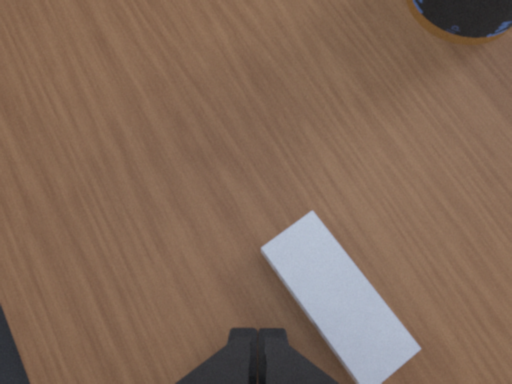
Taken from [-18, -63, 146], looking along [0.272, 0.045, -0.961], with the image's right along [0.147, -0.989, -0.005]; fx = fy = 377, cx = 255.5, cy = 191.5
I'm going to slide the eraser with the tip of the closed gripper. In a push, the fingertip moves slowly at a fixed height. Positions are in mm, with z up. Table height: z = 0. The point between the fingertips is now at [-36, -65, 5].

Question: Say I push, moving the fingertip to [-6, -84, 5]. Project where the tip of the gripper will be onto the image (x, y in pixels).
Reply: [320, 277]

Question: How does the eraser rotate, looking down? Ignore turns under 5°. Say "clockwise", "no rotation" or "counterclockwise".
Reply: clockwise

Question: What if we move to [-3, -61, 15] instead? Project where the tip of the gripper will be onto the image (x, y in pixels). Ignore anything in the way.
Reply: [259, 256]
